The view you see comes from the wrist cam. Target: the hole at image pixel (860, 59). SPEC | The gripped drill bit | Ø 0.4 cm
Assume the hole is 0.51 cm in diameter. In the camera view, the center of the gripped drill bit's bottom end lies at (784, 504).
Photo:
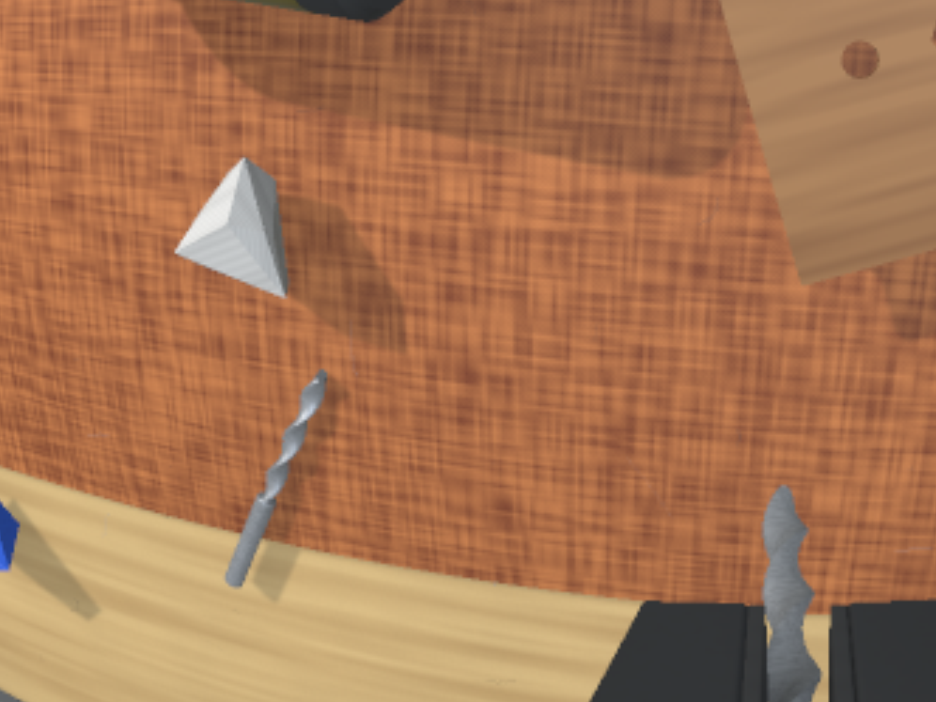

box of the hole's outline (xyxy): [841, 41, 878, 78]
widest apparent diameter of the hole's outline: 38 px
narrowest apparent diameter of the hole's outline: 37 px
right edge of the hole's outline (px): (879, 60)
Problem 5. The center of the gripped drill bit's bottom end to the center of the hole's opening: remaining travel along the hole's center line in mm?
Can't tell exactly when looking along the axis: roughly 44 to 57 mm. A side view would settle it.
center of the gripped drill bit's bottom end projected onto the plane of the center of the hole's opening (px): (782, 324)
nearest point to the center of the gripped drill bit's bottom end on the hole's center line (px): (912, 94)
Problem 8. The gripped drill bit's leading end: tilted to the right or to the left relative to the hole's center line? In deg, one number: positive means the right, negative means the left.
-1
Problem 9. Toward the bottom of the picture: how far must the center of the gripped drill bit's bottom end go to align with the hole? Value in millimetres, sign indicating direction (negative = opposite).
-37
